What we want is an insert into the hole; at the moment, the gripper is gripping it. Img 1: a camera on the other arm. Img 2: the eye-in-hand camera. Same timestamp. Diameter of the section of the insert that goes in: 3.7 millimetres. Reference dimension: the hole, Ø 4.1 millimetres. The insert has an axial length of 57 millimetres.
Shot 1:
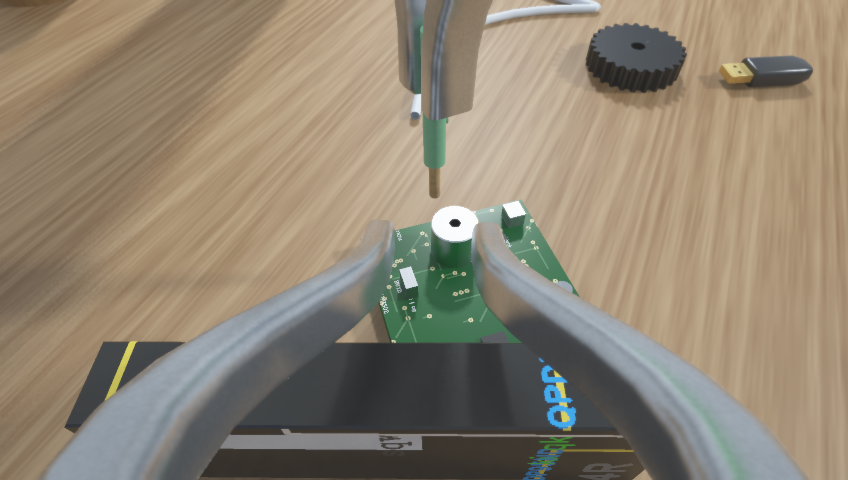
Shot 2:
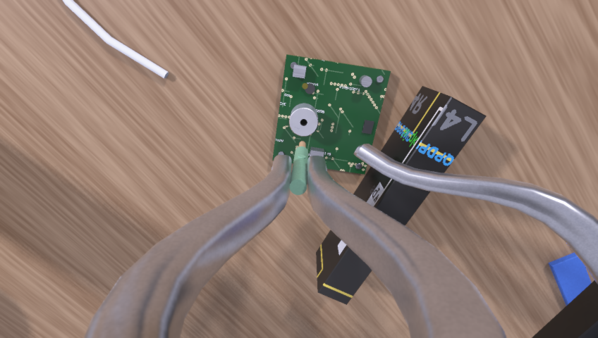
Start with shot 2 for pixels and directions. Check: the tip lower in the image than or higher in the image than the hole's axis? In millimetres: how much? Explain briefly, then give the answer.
Tip at [302, 144], hole at [303, 122]
Gap along the axis ≈ 17.7 mm
Pushed straight in, it lands at [302, 135]
Its miss has a component of 13.0 px down in the image
Scale that way ≈ 1.62 px/mm
Offset = 13.0 / 1.62 = 8.0 mm
Final answer: 8.0 mm lower
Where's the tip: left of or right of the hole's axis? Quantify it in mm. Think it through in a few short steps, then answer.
Tip at [302, 144], hole at [303, 122]
Gap along the axis ≈ 17.7 mm
Pushed straight in, it lands at [302, 135]
Its miss has a component of 0.7 px left
Scale that way ≈ 1.67 px/mm
Offset = 0.7 / 1.67 = 0.4 mm
Final answer: 0.4 mm left
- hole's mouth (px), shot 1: [455, 223]
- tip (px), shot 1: [434, 195]
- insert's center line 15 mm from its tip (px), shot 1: [434, 160]
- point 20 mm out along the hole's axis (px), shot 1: [457, 183]
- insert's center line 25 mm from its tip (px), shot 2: [300, 159]
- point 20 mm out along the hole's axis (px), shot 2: [303, 131]
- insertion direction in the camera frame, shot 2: [0.04, -0.36, 0.93]
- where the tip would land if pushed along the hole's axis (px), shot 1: [434, 229]
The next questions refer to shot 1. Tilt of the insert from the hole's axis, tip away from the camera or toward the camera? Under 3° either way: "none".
none
